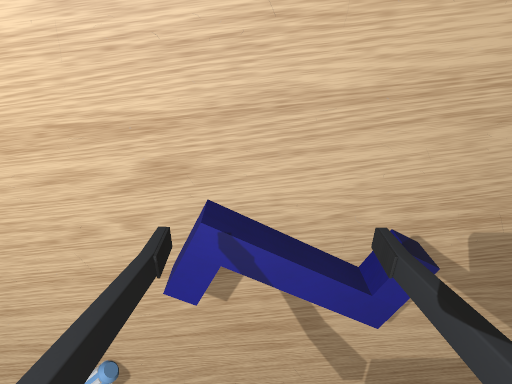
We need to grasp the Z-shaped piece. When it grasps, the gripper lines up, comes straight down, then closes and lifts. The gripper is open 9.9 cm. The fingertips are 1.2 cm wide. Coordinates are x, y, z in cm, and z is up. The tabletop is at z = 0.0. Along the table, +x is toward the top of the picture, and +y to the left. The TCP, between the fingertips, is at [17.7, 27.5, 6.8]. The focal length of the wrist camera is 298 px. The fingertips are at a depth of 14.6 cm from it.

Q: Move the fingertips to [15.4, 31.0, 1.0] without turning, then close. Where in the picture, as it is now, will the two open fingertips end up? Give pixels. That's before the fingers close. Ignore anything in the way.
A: [144, 215] and [286, 215]

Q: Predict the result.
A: It slips out as the fingers close.
